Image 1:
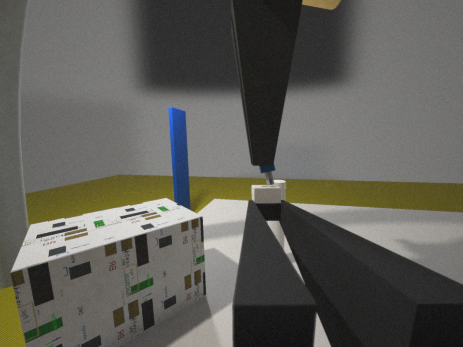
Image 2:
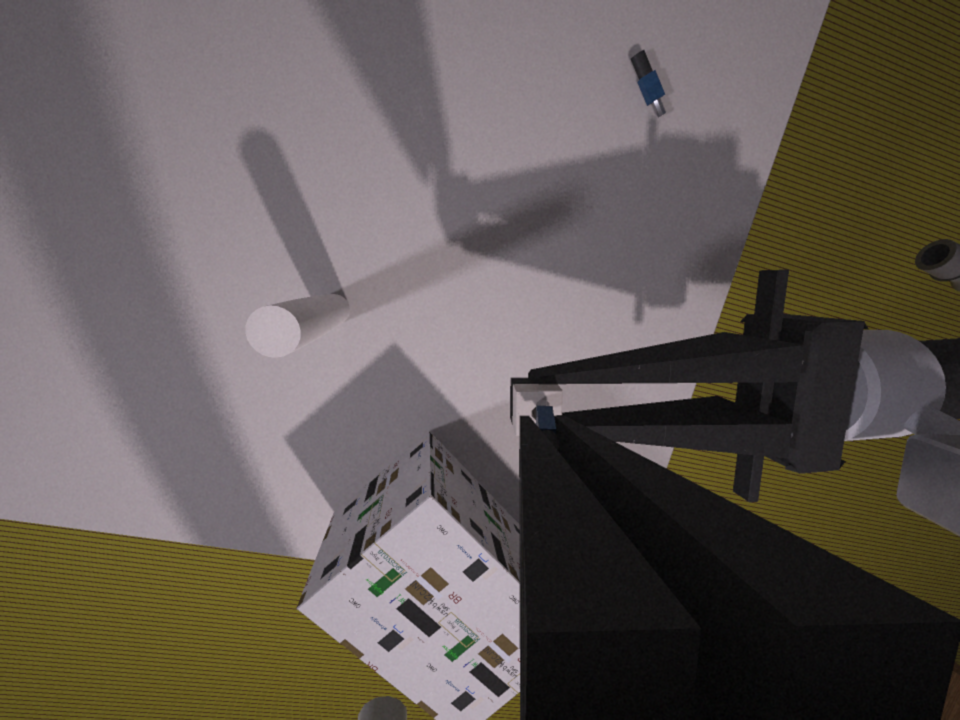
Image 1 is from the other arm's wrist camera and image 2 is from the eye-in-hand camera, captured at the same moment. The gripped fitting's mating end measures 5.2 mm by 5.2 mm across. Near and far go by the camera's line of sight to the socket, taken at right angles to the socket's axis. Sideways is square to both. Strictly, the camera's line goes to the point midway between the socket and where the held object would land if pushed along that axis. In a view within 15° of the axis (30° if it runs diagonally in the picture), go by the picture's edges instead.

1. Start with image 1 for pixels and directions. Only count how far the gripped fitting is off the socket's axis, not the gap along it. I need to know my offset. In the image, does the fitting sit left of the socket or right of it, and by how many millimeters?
Right of it, 4.0 mm
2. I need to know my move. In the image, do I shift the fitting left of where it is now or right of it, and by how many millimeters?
Left of it, 4.0 mm
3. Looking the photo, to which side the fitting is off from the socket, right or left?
Right
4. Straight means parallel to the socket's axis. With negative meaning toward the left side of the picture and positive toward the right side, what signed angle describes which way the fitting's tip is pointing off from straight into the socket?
+12.4°
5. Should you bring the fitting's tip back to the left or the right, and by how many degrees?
The left, 12.4°
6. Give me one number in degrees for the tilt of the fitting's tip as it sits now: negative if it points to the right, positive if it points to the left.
-12.4°
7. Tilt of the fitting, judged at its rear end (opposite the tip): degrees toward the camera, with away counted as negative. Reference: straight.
-4.5°
